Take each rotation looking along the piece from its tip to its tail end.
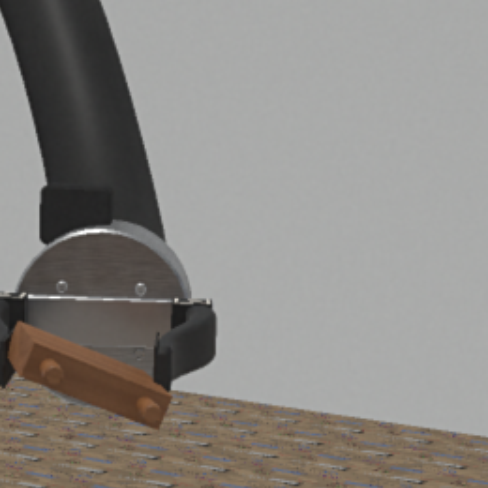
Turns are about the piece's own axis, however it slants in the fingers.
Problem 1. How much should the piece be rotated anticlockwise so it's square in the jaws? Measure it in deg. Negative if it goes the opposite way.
21
